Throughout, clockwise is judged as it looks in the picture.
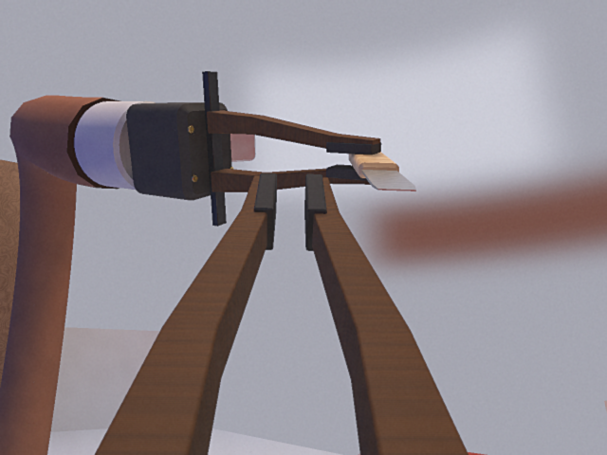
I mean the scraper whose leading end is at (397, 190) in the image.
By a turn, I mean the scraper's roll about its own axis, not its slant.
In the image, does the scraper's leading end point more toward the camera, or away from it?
Toward
